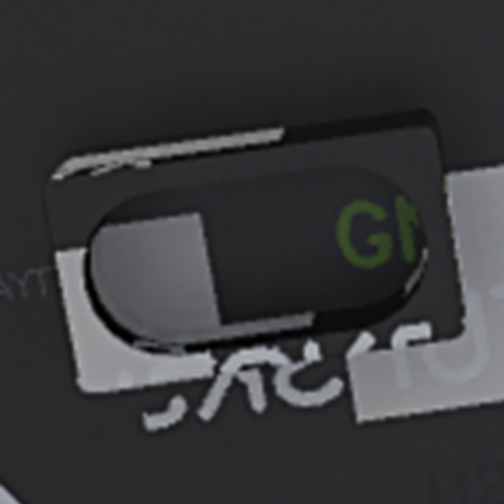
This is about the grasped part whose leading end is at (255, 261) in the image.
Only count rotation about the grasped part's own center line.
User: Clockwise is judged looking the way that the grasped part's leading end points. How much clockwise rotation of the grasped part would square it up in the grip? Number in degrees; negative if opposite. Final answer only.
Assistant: -19

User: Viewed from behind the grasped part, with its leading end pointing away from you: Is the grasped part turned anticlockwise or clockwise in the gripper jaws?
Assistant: clockwise

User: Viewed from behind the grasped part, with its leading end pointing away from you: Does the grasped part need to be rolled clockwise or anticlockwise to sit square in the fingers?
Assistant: anticlockwise

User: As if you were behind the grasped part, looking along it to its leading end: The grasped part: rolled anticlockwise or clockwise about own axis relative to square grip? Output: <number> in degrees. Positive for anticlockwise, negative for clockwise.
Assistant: -19
